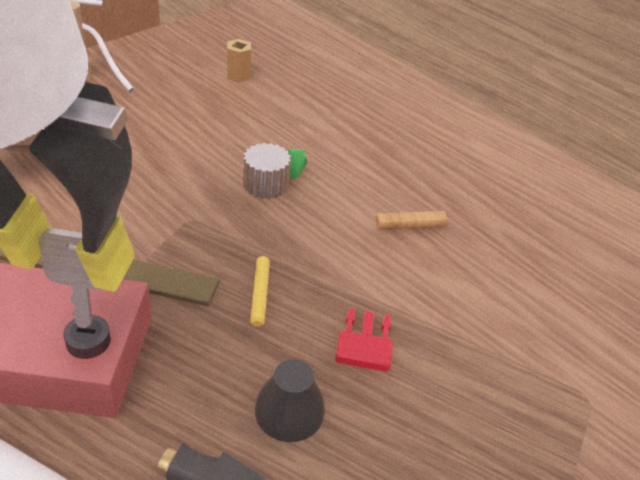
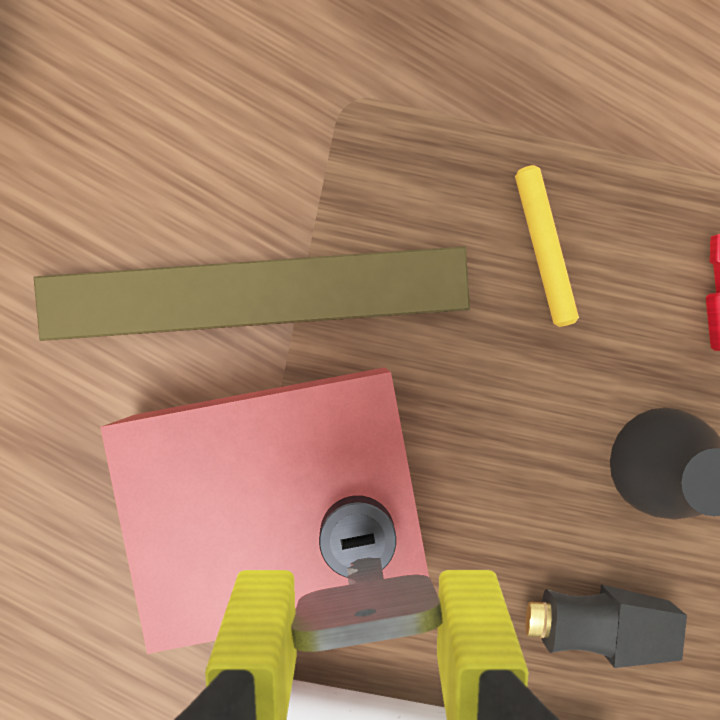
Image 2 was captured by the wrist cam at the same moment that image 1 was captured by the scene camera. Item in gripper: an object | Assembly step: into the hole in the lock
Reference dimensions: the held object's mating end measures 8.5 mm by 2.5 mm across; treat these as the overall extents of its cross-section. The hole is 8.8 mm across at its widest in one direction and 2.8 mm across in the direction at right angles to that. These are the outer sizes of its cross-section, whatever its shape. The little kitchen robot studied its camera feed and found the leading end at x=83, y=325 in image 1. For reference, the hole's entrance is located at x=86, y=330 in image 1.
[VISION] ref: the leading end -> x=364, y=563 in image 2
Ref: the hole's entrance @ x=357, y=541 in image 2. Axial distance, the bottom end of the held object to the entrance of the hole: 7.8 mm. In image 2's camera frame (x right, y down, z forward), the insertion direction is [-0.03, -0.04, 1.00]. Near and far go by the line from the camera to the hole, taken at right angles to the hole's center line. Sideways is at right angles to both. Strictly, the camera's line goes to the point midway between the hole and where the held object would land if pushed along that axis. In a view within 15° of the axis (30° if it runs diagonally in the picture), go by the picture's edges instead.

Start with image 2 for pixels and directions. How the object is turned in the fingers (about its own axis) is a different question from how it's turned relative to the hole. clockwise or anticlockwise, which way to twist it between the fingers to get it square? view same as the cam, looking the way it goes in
clockwise
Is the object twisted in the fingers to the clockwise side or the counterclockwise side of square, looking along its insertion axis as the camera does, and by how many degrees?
the counterclockwise side, 9 degrees
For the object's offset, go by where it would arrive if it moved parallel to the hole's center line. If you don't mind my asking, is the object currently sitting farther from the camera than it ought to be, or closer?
farther
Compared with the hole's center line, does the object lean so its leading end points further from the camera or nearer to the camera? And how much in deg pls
Further, 6°
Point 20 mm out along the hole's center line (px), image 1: x=80, y=302
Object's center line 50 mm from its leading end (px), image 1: x=71, y=238
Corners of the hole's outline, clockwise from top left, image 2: x=340, y=539, x=373, y=533, x=375, y=543, x=342, y=549
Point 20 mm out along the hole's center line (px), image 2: x=359, y=567
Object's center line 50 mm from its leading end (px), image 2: x=367, y=628
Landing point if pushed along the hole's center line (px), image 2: x=363, y=553
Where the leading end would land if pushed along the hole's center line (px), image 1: x=85, y=336
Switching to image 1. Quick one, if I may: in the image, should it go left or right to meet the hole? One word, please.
right
